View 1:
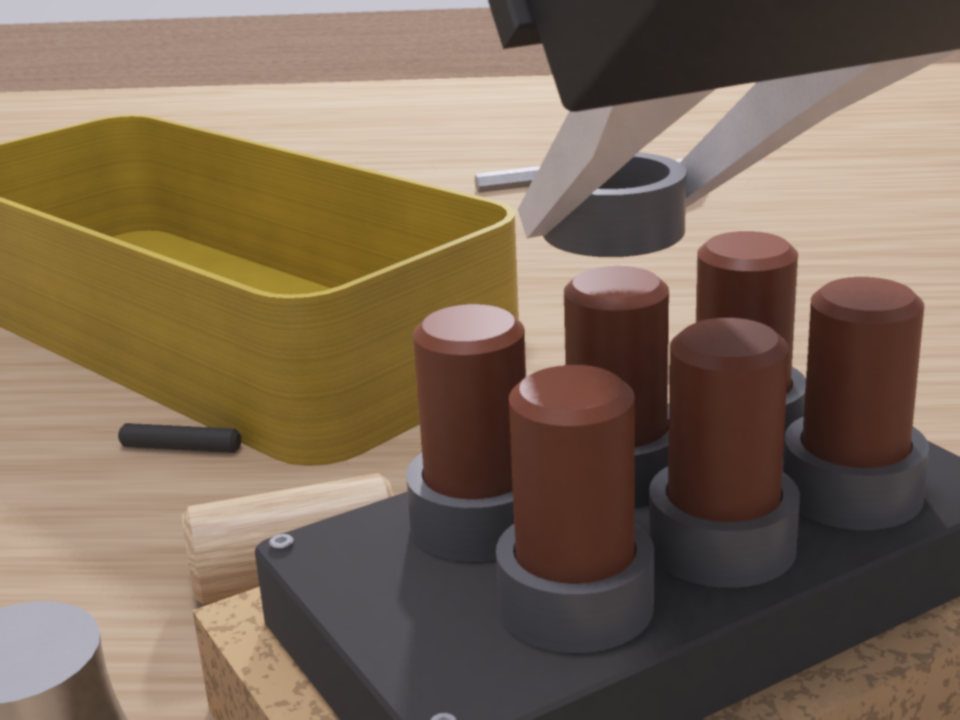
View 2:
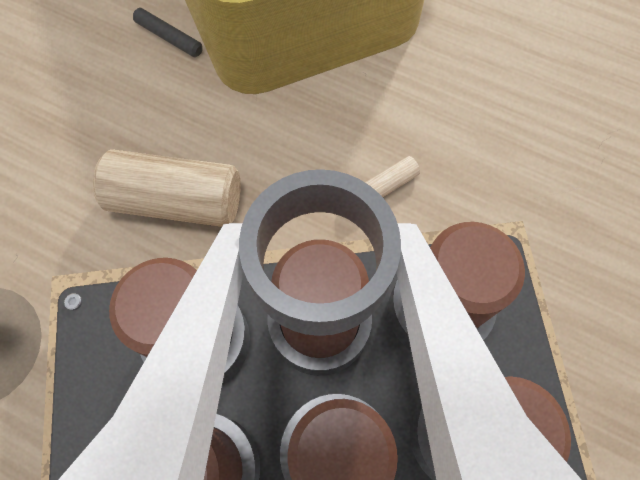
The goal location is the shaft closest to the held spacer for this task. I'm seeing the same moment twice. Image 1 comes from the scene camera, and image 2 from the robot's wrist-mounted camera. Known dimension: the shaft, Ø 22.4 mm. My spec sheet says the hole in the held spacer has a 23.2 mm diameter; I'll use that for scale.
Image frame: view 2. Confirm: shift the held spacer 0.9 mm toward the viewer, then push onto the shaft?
Yes. It's already straight, so go ahead.
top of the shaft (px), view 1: (616, 281)
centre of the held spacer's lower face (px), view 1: (613, 232)
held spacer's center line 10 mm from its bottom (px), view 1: (613, 186)
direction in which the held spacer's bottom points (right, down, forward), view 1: [0.05, 0.91, 0.42]
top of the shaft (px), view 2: (320, 282)
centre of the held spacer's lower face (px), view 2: (320, 264)
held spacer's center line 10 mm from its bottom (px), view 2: (320, 247)
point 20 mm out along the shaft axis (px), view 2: (320, 252)
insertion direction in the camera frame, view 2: [0.00, 0.36, 0.93]
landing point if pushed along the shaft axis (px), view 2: (319, 278)
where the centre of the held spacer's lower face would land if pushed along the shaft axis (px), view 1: (613, 279)
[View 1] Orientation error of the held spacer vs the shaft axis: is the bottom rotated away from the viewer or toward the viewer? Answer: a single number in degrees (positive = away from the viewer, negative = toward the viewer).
0
